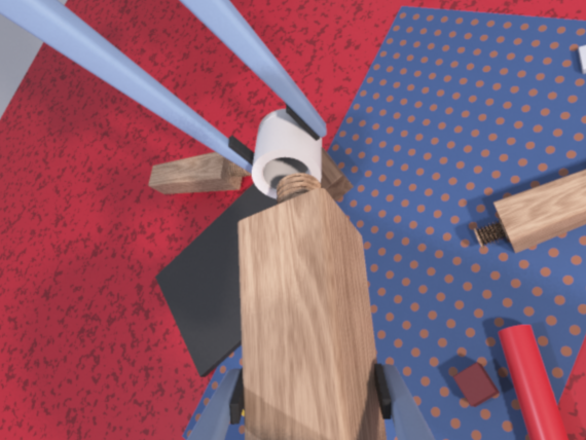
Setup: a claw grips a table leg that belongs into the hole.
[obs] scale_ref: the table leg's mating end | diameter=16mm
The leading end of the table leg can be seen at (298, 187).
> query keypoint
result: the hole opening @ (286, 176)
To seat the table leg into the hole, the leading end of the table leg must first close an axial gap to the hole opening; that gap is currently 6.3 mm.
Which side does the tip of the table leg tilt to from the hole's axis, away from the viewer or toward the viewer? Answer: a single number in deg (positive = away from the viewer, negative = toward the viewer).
-2.1
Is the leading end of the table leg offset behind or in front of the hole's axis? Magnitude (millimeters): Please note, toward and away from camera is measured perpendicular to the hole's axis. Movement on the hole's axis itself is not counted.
In front, 0.8 mm
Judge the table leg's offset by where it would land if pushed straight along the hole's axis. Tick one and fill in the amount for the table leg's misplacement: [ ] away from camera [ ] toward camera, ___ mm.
Toward camera, 0.8 mm
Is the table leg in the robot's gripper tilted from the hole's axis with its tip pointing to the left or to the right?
Left
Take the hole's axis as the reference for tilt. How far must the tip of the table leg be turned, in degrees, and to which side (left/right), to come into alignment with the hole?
5.6 degrees, right
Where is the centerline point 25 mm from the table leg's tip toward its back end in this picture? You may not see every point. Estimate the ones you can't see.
(303, 245)
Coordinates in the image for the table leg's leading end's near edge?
(300, 173)
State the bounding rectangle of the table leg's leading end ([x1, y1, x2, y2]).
[278, 173, 319, 201]
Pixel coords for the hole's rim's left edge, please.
(263, 174)
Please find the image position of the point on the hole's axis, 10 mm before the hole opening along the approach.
(285, 196)
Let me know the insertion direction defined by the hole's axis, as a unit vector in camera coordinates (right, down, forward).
[-0.01, -0.74, 0.67]
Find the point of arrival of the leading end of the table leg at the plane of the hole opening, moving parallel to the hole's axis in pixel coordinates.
(299, 175)
